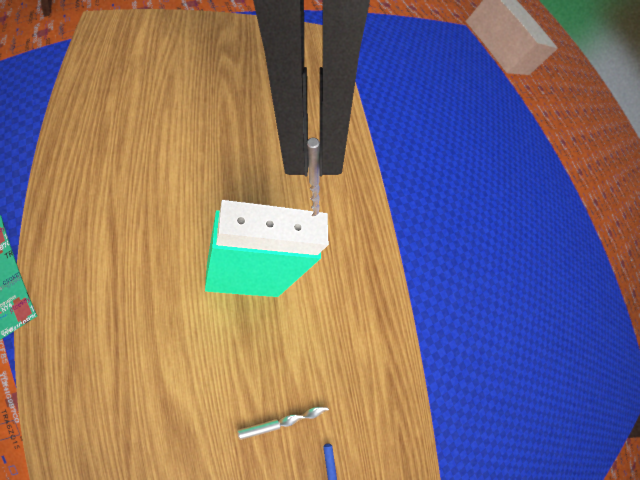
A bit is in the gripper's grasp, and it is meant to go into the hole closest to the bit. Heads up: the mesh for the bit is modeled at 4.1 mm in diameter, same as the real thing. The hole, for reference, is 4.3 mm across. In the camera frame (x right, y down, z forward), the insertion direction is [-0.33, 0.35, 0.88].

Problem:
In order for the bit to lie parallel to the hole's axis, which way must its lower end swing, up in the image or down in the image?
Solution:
Down

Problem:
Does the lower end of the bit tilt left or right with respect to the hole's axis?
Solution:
Right

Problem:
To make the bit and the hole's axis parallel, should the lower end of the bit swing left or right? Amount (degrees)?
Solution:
Left, 19.4°

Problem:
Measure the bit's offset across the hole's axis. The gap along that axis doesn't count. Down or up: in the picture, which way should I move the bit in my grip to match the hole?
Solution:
up

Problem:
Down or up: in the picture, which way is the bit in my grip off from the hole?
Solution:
down

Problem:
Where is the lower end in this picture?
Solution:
(315, 214)

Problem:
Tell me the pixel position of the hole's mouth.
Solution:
(297, 227)

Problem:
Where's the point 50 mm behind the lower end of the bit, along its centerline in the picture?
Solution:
(313, 164)

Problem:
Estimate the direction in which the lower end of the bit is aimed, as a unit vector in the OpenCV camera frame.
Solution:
[0.00, 0.29, 0.96]

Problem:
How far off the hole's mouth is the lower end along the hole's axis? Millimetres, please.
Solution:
26 mm

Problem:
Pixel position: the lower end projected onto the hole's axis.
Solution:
(313, 206)

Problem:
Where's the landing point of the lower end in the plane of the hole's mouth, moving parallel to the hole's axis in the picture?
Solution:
(300, 233)
